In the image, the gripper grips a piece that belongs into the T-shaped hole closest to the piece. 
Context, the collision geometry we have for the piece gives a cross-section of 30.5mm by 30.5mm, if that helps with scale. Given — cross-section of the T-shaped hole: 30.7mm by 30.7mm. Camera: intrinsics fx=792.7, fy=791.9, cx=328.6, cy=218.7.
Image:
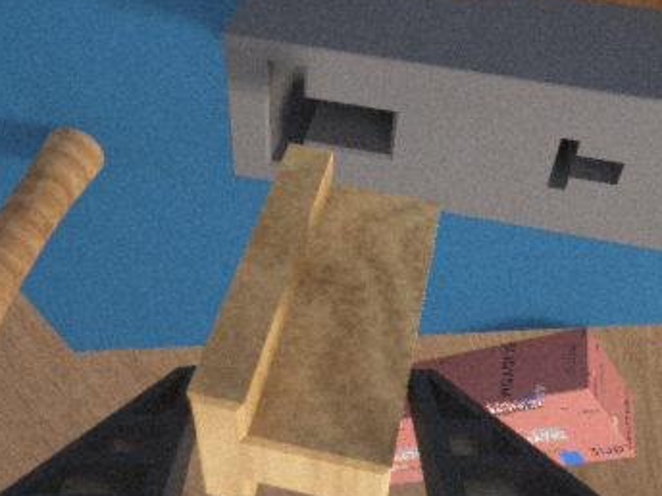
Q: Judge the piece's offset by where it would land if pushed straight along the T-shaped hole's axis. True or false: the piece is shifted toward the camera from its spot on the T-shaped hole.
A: True
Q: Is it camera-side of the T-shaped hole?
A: Yes.
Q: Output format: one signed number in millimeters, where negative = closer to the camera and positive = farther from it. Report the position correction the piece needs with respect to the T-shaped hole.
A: 10.7
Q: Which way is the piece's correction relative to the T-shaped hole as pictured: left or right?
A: Left
